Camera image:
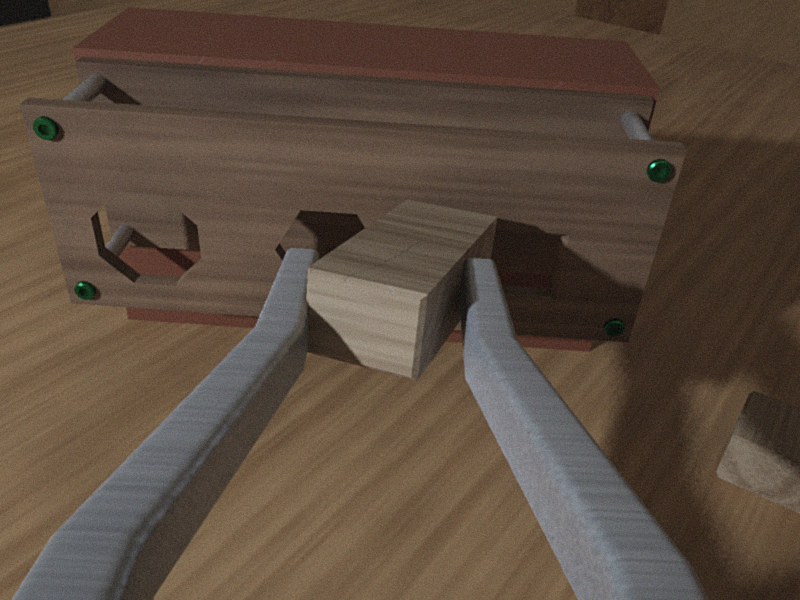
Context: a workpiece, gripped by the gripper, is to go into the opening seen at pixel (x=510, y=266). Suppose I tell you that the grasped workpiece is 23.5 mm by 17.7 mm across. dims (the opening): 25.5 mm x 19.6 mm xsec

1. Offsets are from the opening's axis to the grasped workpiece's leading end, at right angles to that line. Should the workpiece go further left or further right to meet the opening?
right
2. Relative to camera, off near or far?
Near
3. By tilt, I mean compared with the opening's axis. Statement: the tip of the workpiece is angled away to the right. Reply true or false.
true
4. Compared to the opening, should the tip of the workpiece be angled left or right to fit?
Left.
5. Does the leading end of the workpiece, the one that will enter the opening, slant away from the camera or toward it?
away
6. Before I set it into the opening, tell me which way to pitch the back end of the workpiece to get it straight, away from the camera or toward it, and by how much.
Away from the camera by 16°
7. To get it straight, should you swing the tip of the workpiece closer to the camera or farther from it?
closer
